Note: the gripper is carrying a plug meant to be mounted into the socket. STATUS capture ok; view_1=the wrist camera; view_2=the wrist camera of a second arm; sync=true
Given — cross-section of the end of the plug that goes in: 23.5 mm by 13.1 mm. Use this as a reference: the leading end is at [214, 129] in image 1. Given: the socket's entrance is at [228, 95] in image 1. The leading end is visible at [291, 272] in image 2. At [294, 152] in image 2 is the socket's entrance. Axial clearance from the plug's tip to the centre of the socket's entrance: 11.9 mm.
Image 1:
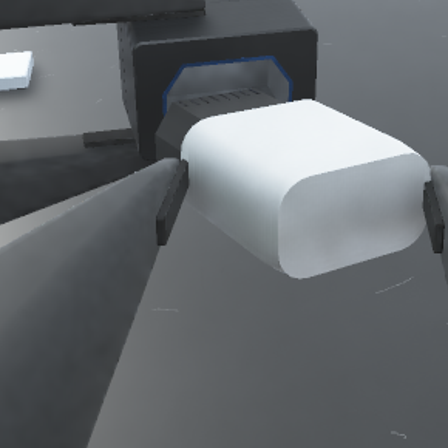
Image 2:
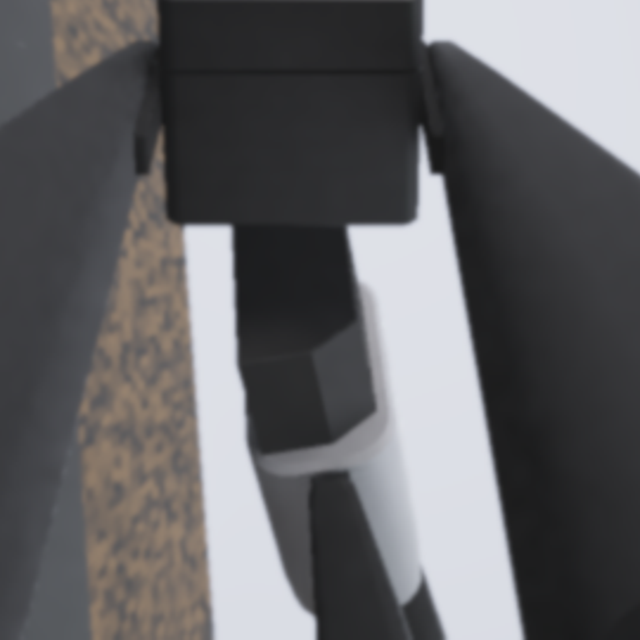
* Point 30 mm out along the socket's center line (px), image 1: [269, 175]
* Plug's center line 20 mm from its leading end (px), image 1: [271, 163]
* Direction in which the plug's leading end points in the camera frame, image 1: [-0.55, -0.33, 0.77]
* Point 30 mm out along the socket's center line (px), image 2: [295, 387]
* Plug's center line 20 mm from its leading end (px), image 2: [320, 393]
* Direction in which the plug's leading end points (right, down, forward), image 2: [-0.16, -0.78, -0.60]
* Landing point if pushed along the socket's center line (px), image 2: [291, 173]
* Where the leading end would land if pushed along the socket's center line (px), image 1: [201, 99]
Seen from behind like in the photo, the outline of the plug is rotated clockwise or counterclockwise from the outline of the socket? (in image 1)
clockwise
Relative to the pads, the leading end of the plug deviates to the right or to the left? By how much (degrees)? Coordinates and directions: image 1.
34 degrees left
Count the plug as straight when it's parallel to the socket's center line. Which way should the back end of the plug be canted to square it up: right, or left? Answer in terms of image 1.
It should be canted left.
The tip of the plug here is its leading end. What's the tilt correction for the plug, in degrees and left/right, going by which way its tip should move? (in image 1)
18° right
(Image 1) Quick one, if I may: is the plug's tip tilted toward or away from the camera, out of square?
Away
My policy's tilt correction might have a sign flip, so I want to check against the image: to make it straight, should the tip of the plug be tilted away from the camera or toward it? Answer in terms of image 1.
The tip should be tilted toward the camera.
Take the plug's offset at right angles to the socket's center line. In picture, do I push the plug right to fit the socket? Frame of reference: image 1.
Yes
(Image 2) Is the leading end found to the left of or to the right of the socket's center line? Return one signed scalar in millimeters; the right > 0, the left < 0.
0
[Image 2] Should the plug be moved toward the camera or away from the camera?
away from the camera
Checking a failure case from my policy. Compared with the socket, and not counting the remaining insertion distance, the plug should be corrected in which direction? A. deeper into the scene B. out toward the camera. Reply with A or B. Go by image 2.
A
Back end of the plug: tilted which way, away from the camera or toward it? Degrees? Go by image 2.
Away from the camera, 16°
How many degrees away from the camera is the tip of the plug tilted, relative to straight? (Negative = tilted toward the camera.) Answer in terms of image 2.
-16°
